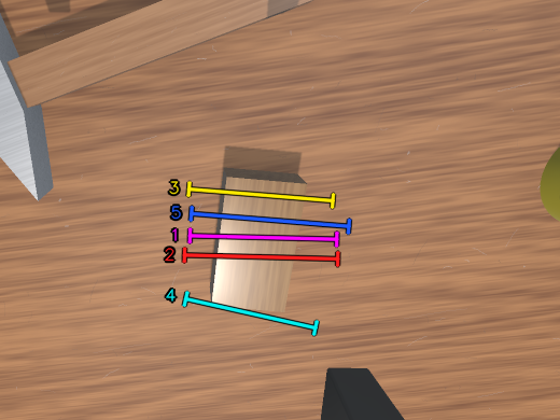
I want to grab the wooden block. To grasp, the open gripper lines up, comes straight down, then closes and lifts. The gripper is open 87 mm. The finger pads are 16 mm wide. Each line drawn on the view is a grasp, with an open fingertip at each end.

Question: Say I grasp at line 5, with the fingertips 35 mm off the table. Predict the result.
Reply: The fingers miss it, and close on air.
